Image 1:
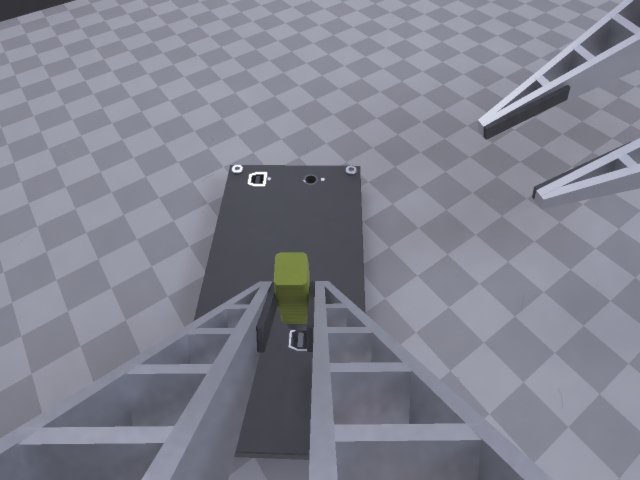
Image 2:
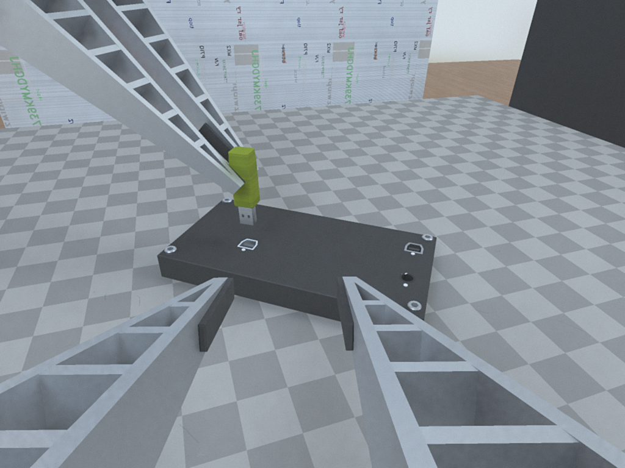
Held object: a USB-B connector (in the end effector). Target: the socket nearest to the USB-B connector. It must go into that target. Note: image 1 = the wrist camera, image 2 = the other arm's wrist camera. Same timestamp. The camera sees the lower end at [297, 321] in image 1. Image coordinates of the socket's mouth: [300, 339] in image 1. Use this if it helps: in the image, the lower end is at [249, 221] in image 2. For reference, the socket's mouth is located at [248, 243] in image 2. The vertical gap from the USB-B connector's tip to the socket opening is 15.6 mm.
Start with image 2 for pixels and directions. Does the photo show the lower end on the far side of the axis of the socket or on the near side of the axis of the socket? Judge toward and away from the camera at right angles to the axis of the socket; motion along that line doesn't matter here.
Near side
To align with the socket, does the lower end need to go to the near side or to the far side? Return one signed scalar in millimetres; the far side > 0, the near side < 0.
1
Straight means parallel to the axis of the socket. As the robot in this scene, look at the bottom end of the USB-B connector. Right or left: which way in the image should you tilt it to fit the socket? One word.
left
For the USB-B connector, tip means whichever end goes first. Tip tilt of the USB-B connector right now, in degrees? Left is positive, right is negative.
-2°
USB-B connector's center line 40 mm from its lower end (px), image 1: [291, 272]
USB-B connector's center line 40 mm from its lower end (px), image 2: [242, 155]
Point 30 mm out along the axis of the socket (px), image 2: [245, 198]
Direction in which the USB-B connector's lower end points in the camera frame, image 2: [0.01, 0.84, 0.54]
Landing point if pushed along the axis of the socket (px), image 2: [251, 244]
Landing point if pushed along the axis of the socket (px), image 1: [300, 335]
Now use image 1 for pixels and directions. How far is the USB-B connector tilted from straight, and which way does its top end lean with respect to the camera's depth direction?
2 degrees, top end toward the camera
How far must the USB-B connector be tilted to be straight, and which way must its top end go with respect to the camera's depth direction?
2 degrees, top end away from the camera
